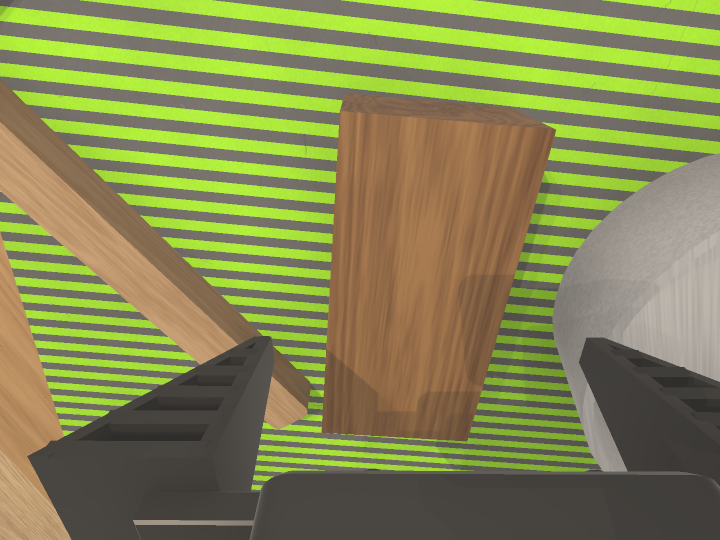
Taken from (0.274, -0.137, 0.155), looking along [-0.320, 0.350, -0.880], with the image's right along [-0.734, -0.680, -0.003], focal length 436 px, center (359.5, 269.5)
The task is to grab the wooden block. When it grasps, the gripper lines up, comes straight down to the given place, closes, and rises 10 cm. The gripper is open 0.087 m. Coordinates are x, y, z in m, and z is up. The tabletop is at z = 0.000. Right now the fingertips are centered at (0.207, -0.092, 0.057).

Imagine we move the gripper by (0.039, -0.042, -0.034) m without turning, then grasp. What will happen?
It's held firmly, and lifts cleanly.

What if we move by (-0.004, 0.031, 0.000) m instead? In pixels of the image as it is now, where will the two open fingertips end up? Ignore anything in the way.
(221, 414) and (503, 415)

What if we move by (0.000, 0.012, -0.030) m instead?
(267, 315) and (515, 315)

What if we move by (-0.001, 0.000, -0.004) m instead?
(277, 340) and (576, 341)

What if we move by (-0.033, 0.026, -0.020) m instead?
(311, 402) and (548, 403)

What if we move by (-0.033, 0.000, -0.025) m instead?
(358, 354) and (603, 355)

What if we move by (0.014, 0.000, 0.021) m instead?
(207, 372) and (587, 373)
